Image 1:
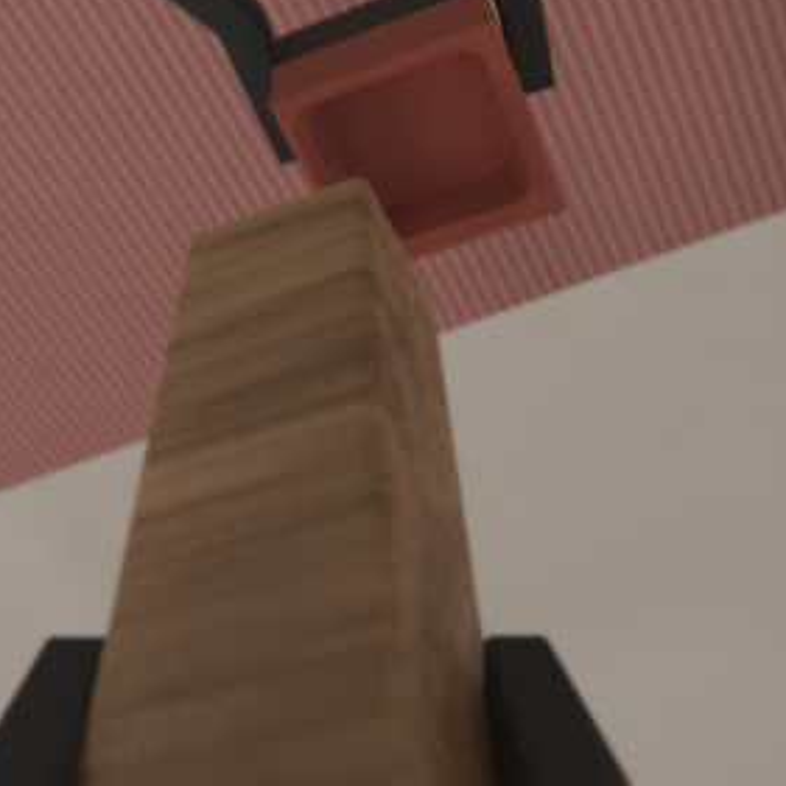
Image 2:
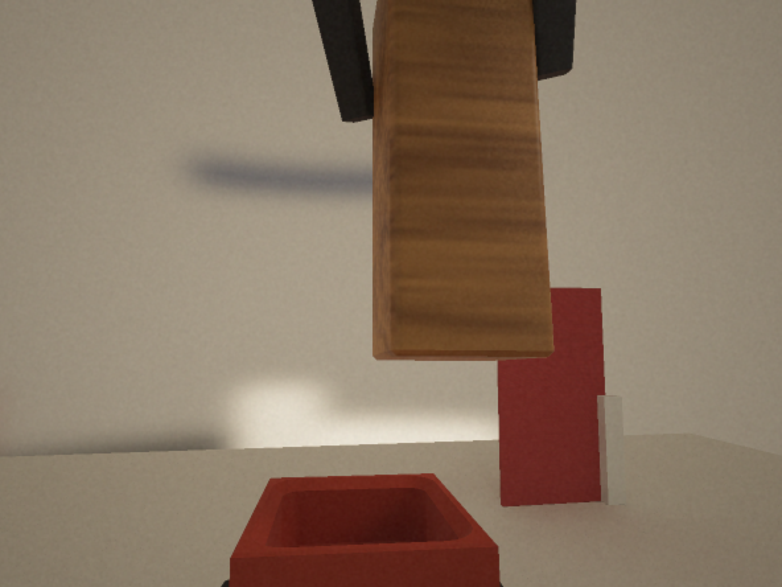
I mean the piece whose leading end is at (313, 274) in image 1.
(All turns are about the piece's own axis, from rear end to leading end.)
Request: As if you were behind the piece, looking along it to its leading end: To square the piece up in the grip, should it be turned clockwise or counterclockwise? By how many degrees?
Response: 25° clockwise

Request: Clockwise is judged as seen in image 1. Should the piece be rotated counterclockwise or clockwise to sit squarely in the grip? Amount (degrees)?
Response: 25° clockwise
